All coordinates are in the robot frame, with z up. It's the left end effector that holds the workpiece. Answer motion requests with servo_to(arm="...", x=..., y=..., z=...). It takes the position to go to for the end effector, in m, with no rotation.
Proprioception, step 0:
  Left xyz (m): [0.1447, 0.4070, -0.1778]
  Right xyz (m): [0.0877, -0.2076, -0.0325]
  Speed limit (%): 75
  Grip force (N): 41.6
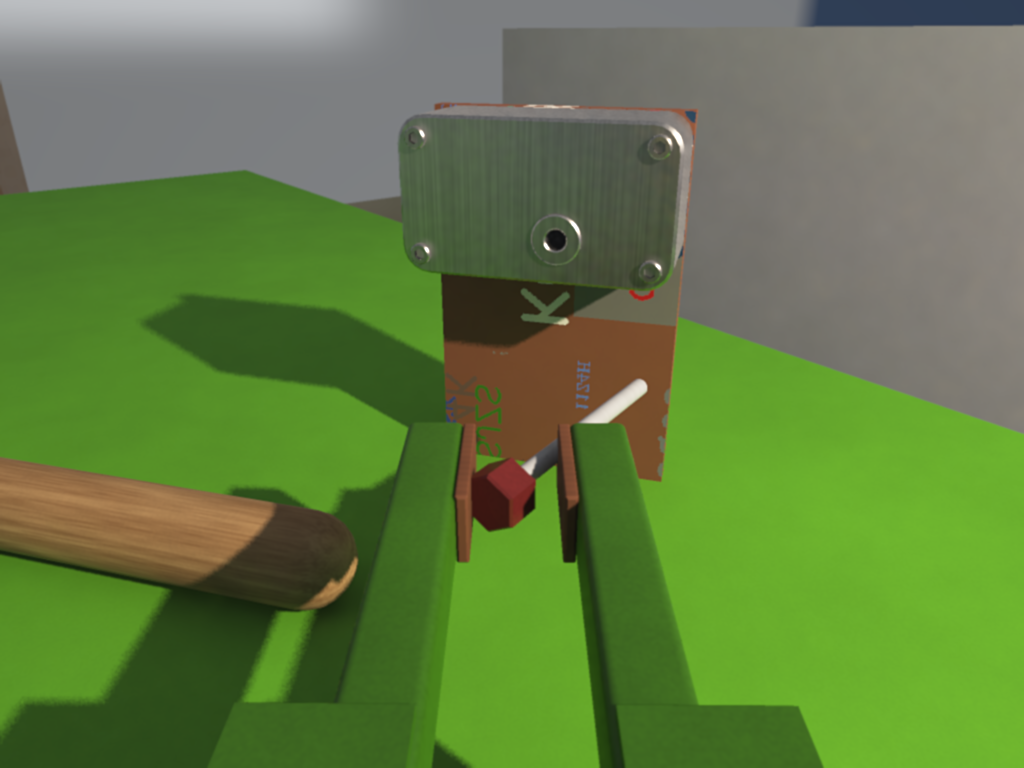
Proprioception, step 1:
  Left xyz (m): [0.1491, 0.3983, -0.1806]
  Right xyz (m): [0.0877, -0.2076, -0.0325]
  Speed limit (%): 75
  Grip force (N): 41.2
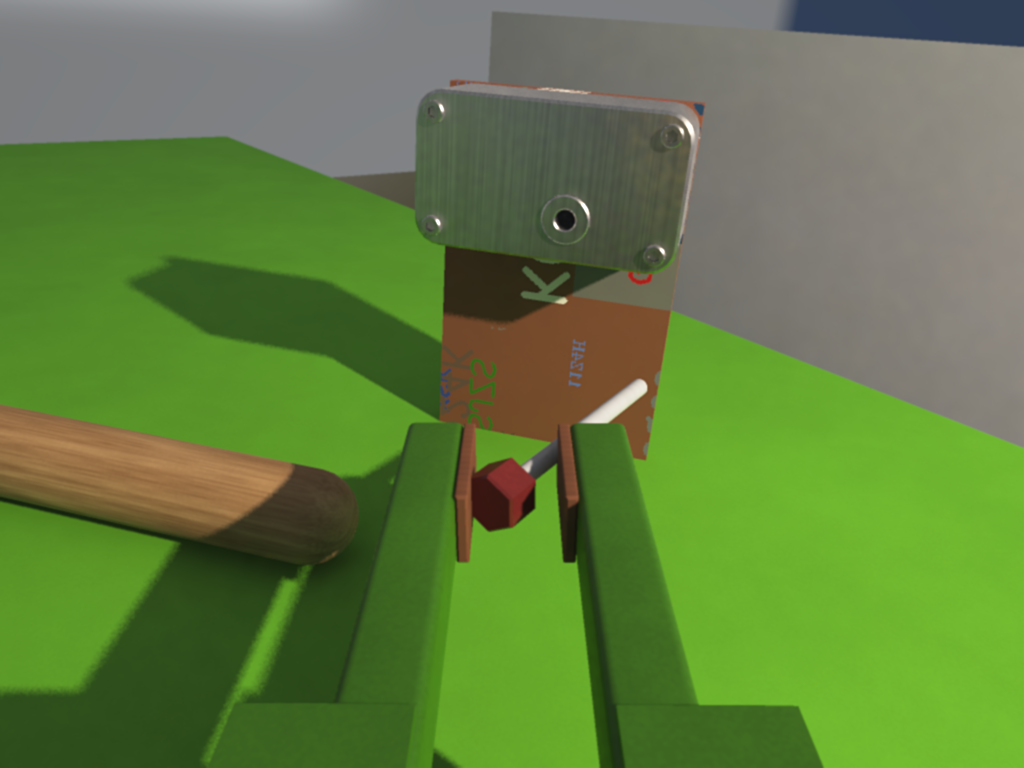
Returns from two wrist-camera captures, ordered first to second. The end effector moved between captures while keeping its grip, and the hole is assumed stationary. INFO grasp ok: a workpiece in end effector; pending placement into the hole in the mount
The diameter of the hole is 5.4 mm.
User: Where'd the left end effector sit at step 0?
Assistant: [0.1447, 0.4070, -0.1778]
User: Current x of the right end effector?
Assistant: 0.0877
